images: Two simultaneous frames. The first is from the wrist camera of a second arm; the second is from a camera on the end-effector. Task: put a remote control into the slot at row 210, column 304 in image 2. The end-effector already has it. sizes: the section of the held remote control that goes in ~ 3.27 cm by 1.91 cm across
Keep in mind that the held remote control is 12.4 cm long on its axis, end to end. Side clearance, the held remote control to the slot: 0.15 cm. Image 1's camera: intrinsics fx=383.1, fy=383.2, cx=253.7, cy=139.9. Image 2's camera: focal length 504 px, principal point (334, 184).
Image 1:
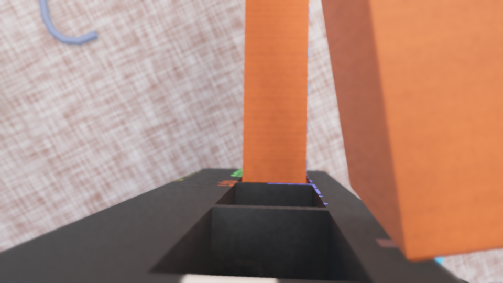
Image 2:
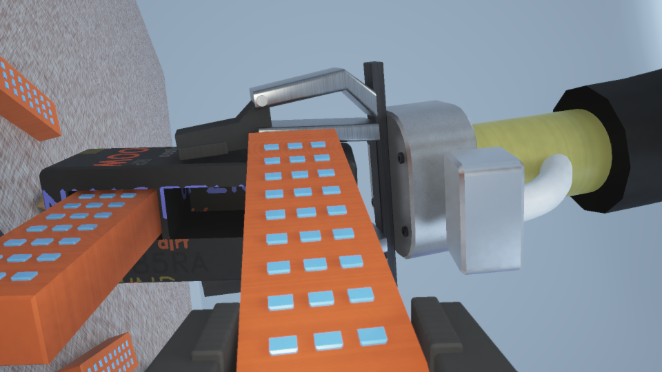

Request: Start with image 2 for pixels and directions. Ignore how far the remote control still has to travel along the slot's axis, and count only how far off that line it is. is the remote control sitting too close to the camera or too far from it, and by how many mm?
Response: too close to the camera, 24 mm

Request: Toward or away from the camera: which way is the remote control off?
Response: Toward the camera

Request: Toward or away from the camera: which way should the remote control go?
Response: Away from the camera

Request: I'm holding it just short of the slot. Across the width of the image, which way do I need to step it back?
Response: To the right.

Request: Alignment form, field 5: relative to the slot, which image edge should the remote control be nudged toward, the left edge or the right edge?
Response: Right edge

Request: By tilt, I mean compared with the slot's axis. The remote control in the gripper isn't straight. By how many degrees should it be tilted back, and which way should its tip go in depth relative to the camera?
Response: 9°, tip away from the camera

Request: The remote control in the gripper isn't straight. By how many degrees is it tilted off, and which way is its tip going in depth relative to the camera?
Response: 9°, tip toward the camera

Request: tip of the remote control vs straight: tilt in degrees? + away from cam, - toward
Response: -9°

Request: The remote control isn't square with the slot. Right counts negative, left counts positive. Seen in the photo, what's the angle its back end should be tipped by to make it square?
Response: 8°

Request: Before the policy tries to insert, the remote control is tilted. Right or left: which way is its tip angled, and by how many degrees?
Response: Left, 8 degrees

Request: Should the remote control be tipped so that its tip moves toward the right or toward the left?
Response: Its tip should move toward the right.
